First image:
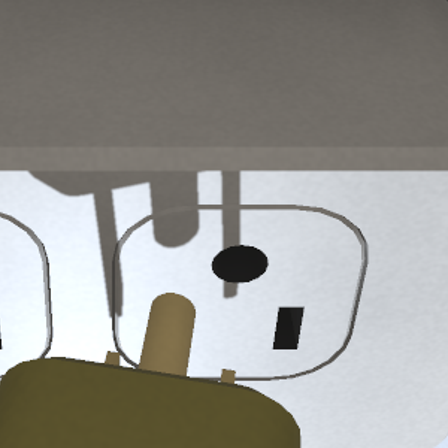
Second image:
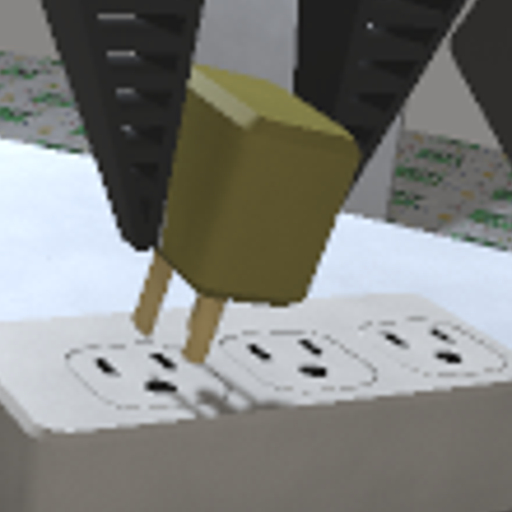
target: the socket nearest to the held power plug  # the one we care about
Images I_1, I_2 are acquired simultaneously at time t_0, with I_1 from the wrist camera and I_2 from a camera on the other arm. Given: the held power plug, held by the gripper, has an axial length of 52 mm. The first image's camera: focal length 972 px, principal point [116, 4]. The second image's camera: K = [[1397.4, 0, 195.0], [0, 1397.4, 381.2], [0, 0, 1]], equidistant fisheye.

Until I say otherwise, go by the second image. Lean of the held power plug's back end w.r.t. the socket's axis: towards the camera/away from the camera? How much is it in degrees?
0°
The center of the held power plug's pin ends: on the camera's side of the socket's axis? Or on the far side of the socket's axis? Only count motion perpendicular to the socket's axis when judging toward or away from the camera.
Far side
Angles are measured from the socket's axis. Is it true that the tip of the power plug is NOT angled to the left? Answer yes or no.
no
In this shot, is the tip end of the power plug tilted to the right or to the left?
It's tilted to the left.
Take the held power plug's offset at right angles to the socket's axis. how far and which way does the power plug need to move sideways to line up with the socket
6 mm left
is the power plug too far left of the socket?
no
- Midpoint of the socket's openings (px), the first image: [236, 299]
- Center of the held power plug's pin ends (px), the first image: [171, 345]
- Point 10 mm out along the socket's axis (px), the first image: [245, 378]
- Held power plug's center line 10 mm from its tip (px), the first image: [158, 422]
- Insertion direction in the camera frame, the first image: [0.00, -0.57, 0.82]
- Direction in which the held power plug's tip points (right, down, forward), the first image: [0.18, -0.47, 0.86]
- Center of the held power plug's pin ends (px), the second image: [179, 345]
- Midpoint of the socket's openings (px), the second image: [146, 374]
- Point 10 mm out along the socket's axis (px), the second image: [151, 326]
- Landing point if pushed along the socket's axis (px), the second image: [176, 368]
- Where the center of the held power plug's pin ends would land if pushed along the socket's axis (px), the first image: [170, 309]
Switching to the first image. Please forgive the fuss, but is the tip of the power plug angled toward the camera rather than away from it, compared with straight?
No
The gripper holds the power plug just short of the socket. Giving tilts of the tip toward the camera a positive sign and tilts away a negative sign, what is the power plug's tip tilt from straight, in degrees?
-7°
